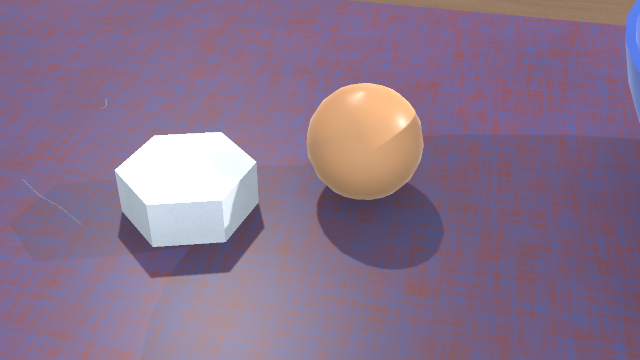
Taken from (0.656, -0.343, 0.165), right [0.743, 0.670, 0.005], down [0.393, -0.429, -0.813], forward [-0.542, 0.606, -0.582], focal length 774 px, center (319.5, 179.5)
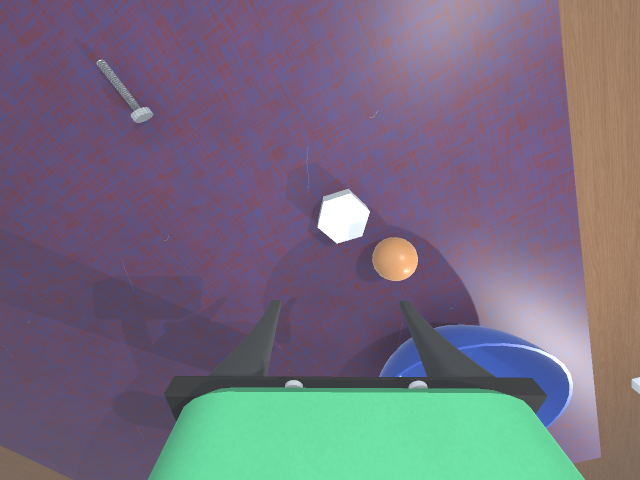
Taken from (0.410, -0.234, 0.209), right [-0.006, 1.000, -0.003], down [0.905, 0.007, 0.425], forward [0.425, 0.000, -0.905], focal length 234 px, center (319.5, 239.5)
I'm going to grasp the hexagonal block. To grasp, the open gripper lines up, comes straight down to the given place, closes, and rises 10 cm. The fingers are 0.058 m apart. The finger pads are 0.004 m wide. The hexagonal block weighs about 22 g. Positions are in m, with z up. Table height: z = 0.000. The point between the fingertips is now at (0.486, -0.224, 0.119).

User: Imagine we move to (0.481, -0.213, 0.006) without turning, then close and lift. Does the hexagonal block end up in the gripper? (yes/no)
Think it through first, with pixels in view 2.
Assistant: Open fingertips: (311, 216) and (374, 216)
Their height above the table: 0.006 m
Way in: clear.
The fingers overlap it by 0.012 m from their tips.
Width at the pads: 0.041 m
Once gripped, the pads press on it about 10° from head-on.
Weight: about 22 g
Center of mass: (342, 216), 0.001 m horizontally from the middle of where it's gripped
The pads can hold that.
Answer: yes
